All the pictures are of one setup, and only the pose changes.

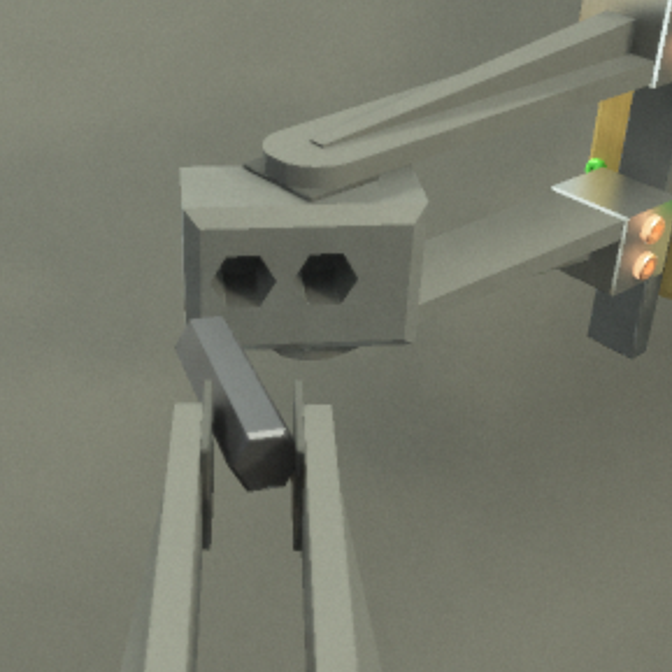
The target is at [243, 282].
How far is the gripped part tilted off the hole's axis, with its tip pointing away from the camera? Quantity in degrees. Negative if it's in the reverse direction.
5
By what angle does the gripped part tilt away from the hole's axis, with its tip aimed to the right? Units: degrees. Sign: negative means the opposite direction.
-10
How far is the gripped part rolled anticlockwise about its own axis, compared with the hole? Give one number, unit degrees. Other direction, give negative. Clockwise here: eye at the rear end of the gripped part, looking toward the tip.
0
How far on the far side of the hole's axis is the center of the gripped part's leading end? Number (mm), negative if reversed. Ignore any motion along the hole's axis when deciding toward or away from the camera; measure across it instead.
2.4
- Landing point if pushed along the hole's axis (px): [202, 301]

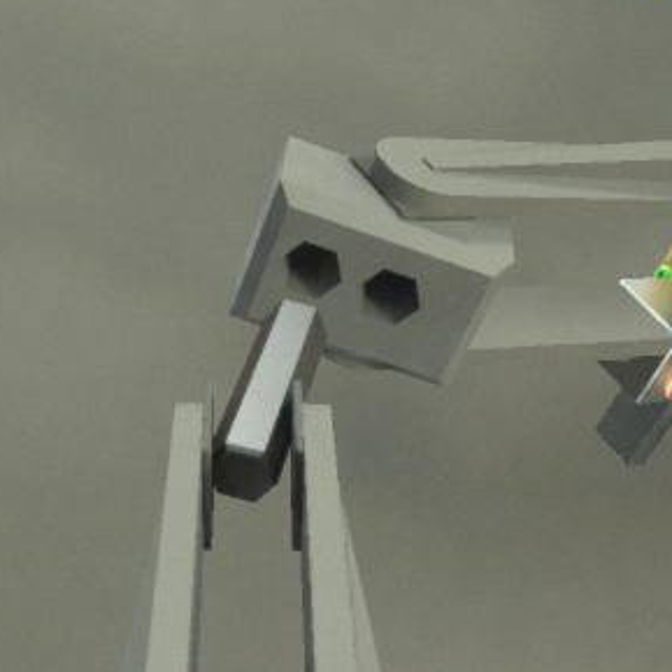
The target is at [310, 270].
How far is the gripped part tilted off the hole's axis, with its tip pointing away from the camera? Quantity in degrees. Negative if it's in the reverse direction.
0
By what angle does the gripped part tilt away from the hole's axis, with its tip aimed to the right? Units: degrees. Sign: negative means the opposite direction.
7
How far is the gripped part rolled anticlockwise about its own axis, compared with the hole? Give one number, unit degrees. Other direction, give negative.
10
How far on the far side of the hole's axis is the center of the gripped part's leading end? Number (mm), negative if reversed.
2.6
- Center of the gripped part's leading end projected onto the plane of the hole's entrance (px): [302, 285]

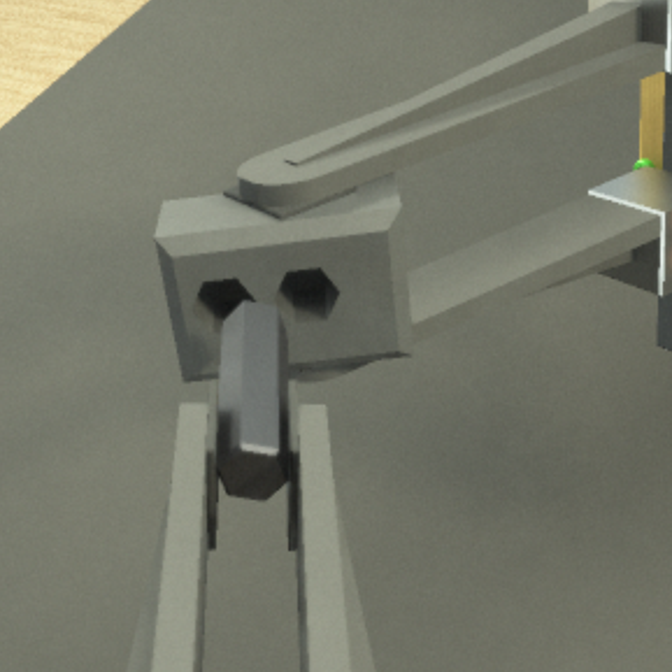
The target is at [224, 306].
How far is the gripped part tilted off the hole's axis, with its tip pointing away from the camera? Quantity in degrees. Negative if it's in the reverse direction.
-4
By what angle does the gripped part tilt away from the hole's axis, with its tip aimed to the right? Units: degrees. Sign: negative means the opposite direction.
-1
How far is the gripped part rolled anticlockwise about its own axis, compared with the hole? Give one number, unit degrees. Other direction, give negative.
-20
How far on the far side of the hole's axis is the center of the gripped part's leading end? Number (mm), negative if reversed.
-1.9
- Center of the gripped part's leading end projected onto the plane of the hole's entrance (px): [256, 297]

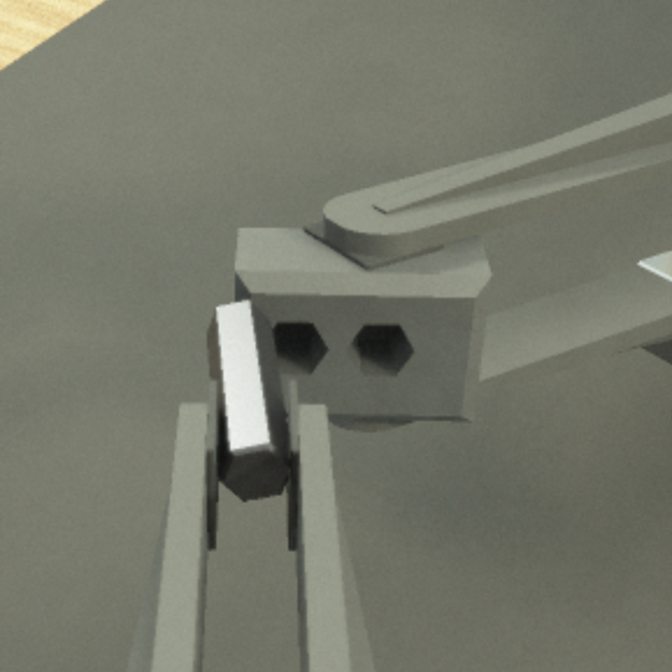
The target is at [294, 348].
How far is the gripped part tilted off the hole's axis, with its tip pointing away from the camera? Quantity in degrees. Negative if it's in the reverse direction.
-2
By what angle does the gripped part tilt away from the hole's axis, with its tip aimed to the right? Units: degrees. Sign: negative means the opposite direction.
-6
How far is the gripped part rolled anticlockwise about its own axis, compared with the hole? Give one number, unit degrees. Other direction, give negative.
12
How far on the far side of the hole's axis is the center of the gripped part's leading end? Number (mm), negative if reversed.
-4.0
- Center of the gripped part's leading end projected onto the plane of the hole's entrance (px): [238, 322]

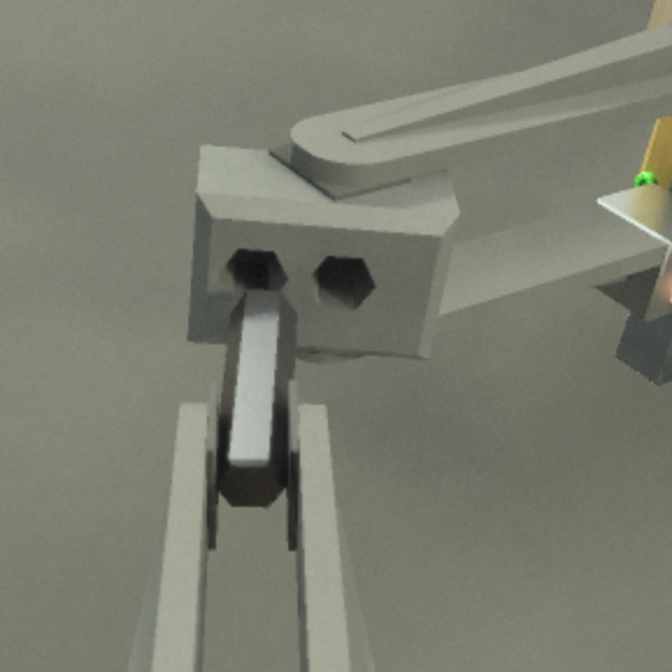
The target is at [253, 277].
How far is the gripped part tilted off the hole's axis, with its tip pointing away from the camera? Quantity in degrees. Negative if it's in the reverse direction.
-5
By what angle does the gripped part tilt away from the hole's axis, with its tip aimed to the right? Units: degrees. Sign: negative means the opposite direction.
3
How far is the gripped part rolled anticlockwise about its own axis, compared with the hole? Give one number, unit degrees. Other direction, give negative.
6
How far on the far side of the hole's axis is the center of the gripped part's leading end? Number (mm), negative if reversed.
3.7
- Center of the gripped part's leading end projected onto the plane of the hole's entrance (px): [264, 299]

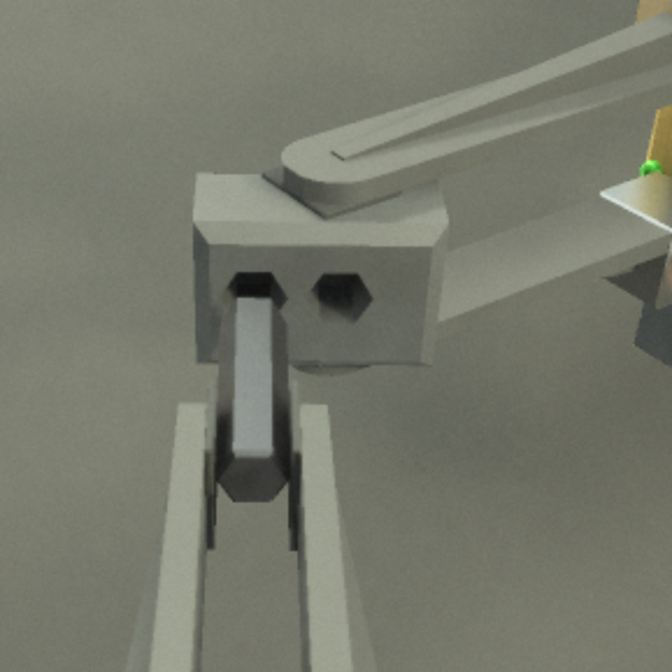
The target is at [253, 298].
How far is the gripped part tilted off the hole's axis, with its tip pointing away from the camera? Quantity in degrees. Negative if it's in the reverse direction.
0
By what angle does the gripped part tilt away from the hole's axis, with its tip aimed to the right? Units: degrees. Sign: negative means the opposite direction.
0
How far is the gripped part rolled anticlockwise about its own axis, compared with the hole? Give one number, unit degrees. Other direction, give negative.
0
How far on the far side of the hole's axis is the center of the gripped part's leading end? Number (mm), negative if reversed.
0.0
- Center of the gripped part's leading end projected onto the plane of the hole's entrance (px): [253, 298]

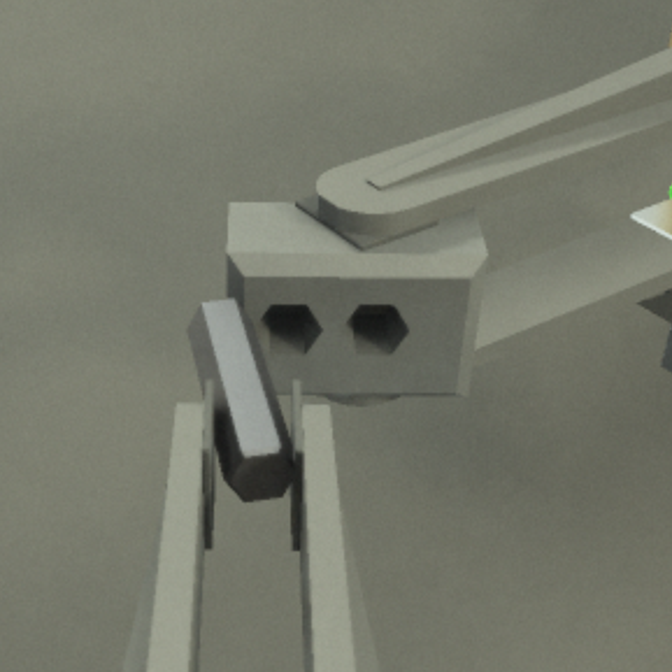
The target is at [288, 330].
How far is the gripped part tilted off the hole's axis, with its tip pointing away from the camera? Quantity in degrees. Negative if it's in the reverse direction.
1
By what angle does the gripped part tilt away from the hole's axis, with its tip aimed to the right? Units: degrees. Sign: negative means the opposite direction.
-10
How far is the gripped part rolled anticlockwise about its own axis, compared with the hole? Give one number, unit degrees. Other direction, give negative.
2
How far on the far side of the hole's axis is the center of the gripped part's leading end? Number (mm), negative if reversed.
-1.7
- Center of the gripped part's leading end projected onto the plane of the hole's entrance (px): [219, 319]

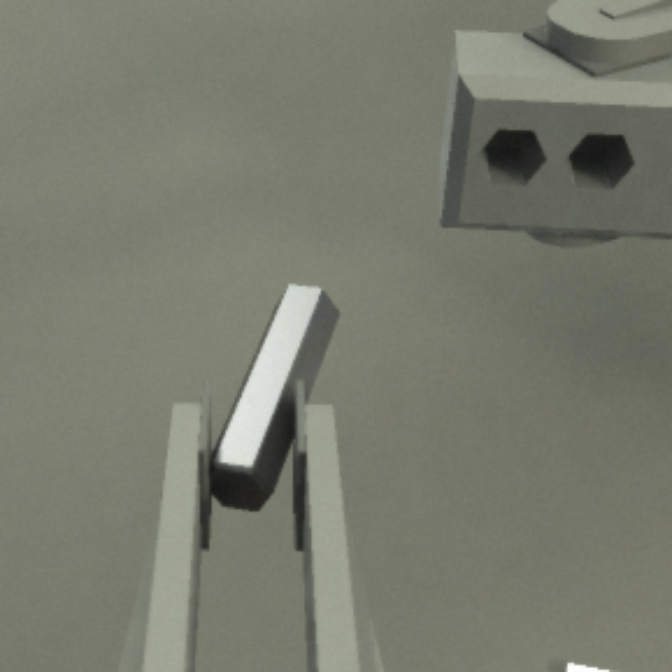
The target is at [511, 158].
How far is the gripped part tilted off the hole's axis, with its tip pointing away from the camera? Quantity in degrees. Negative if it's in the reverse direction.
-5
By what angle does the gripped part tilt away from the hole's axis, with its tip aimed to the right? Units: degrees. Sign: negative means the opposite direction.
12
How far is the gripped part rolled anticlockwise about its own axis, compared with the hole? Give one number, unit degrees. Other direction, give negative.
5
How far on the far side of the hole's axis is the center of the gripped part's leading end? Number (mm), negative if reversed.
10.9
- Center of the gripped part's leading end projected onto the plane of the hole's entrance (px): [316, 230]
